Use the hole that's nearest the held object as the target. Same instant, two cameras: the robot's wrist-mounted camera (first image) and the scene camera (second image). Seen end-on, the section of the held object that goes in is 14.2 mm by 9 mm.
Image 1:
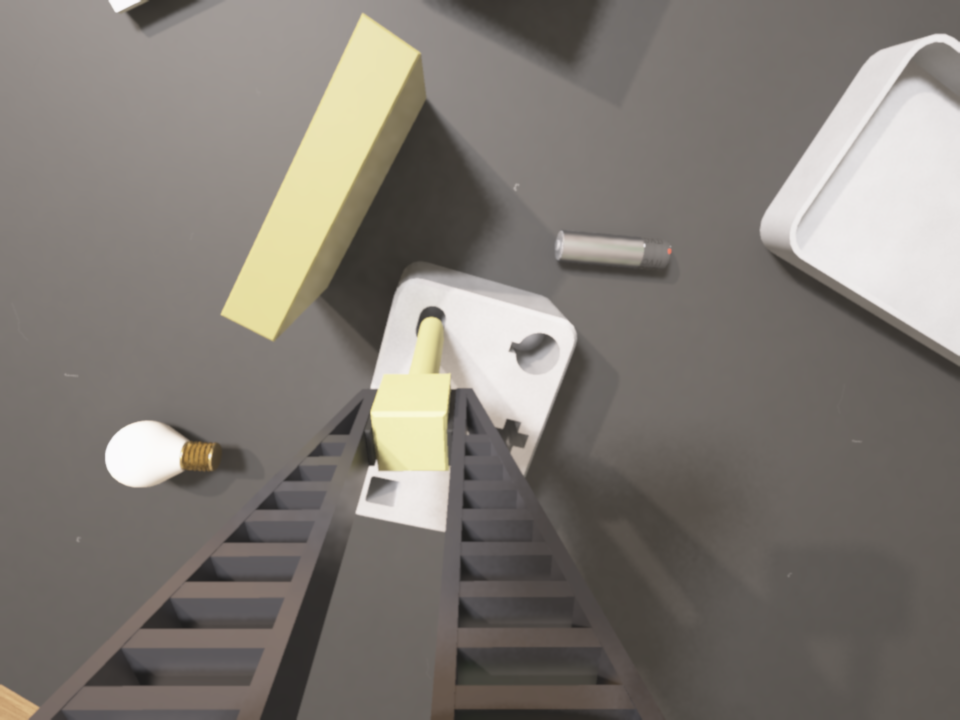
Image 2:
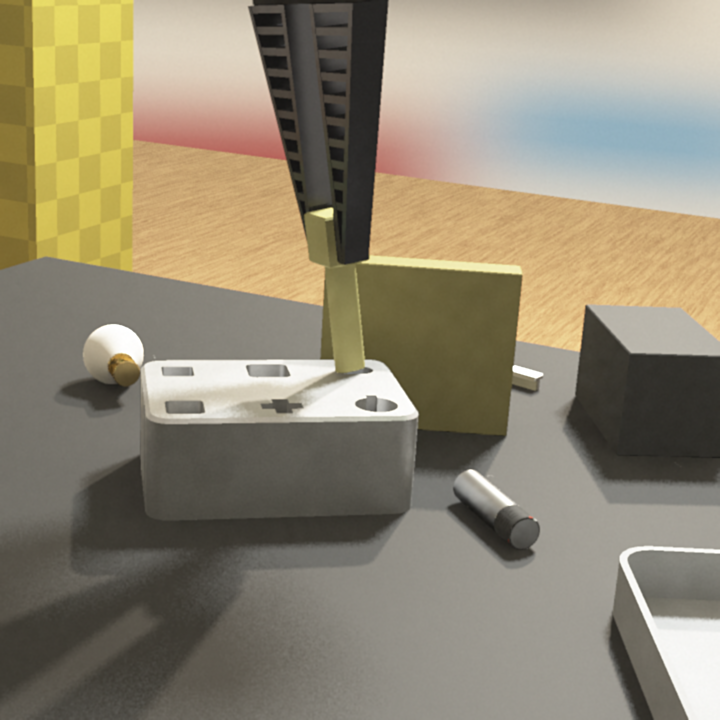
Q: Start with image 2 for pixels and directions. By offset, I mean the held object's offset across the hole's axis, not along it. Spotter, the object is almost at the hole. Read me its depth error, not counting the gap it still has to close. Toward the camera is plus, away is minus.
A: +2.0 mm

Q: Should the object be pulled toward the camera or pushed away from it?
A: pushed

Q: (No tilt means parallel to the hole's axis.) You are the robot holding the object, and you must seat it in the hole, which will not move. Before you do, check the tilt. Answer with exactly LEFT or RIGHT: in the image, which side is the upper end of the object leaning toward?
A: LEFT

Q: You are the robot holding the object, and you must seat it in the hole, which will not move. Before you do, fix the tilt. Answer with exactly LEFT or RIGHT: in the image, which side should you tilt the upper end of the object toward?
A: RIGHT

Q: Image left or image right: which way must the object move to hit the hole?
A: Image right

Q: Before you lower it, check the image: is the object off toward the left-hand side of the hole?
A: Yes
